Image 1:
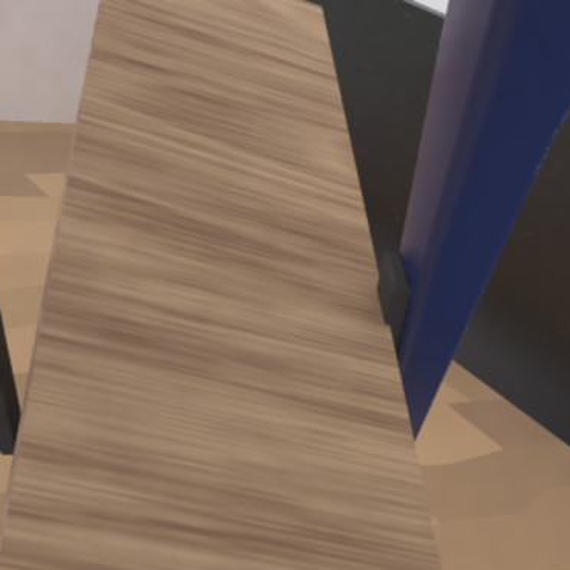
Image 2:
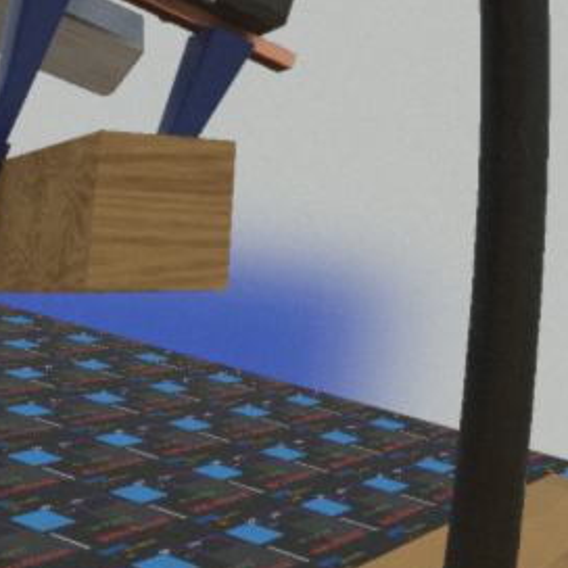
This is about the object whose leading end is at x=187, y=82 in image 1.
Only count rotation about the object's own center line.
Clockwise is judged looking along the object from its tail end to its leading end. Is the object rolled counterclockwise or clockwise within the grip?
clockwise

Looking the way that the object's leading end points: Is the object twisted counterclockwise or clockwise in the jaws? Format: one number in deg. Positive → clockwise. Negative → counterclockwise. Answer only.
17

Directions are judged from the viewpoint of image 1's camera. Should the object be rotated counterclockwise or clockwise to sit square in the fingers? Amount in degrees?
counterclockwise, 17°

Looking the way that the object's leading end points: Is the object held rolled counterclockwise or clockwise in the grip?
clockwise
